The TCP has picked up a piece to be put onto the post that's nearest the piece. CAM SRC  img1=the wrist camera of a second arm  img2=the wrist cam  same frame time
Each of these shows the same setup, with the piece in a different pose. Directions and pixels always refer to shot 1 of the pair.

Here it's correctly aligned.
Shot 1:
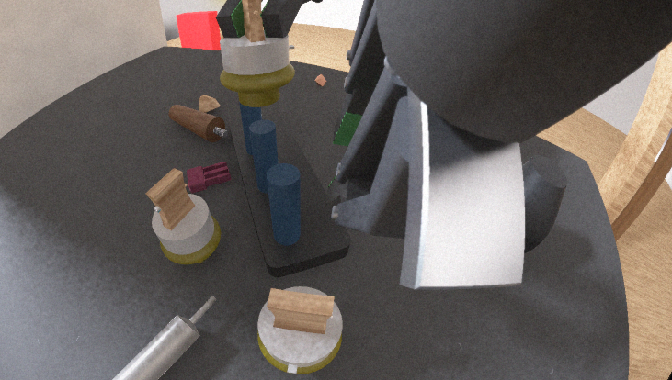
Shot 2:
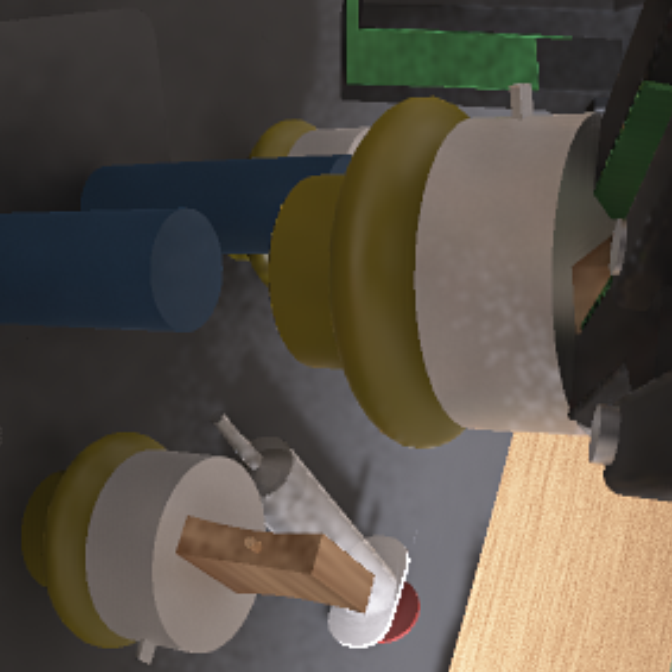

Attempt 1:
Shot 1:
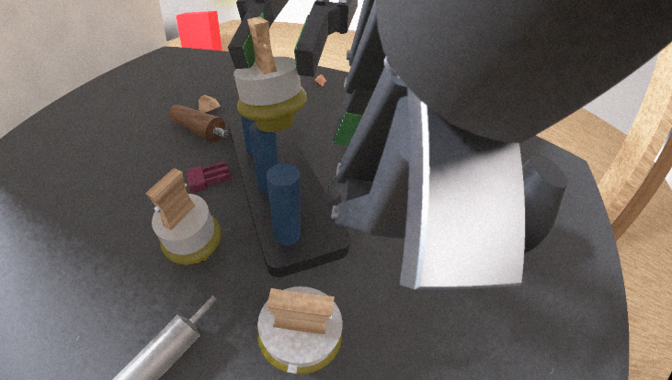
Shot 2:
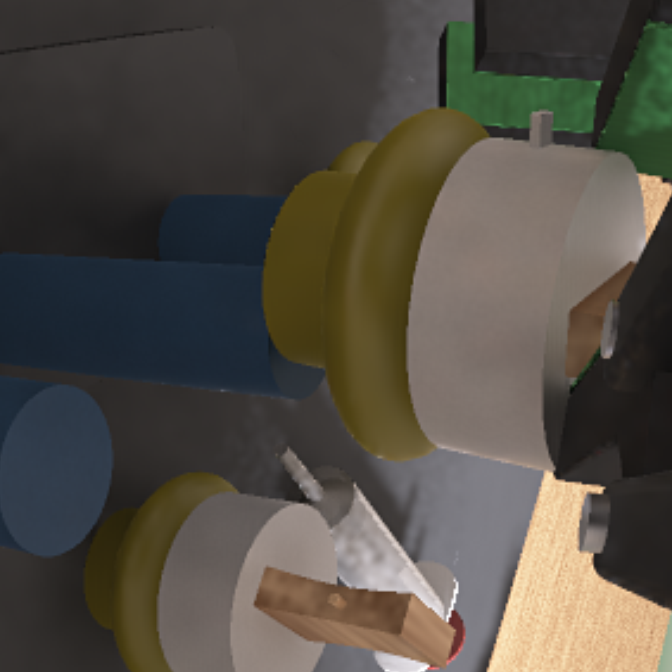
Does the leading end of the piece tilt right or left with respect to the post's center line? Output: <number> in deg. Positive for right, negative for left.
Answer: 6
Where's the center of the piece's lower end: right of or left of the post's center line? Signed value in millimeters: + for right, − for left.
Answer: 9.5
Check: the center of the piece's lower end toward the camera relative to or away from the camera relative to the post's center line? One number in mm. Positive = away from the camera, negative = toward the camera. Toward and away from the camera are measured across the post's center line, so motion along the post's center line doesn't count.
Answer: 1.2
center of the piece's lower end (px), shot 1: [275, 121]
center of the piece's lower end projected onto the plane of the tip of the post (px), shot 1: [275, 124]
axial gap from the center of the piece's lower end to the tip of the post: 2.2 mm

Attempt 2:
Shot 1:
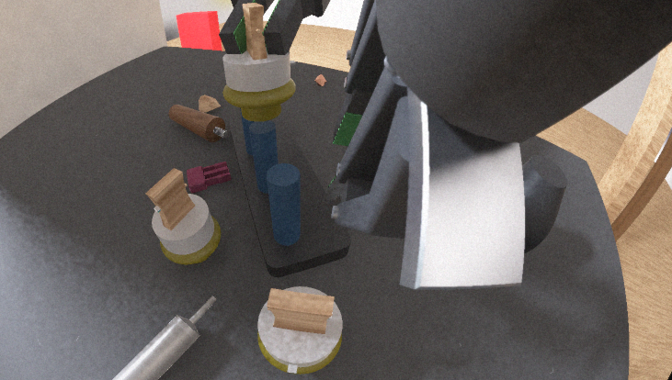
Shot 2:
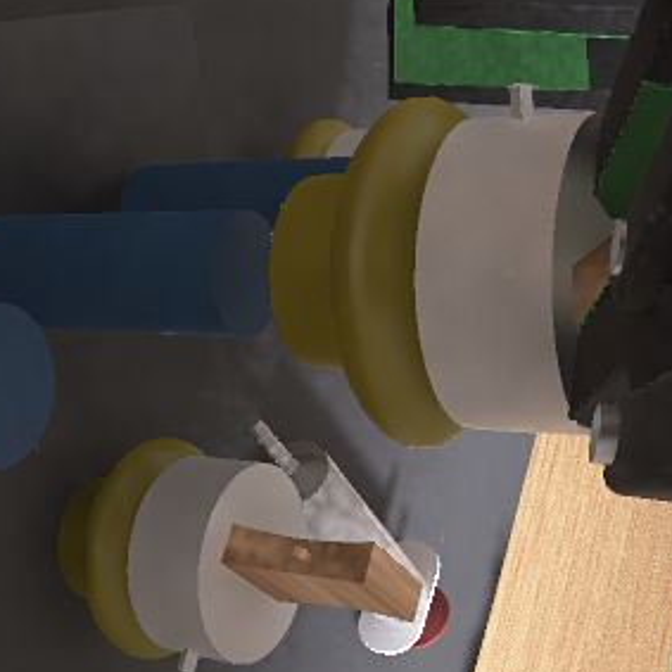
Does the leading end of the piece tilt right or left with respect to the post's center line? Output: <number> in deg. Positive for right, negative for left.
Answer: 0
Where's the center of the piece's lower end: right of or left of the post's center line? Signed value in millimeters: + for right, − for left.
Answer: 0.4
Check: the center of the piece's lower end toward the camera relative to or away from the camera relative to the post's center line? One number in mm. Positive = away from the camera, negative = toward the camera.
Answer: 0.1
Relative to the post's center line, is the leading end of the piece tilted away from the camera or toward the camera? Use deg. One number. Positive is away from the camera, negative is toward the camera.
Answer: 0
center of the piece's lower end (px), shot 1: [261, 111]
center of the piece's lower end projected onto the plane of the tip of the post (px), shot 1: [262, 126]
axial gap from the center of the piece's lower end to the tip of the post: 11.5 mm
